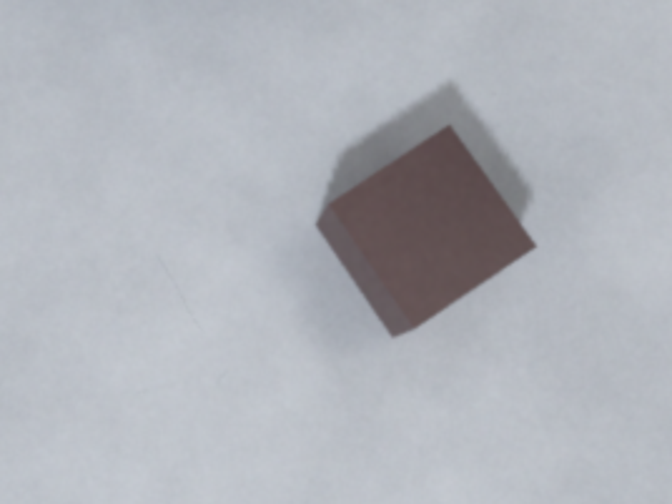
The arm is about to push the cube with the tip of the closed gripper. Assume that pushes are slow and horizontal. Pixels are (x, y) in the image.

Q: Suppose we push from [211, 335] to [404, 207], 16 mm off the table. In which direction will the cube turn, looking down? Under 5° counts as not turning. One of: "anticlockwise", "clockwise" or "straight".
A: clockwise
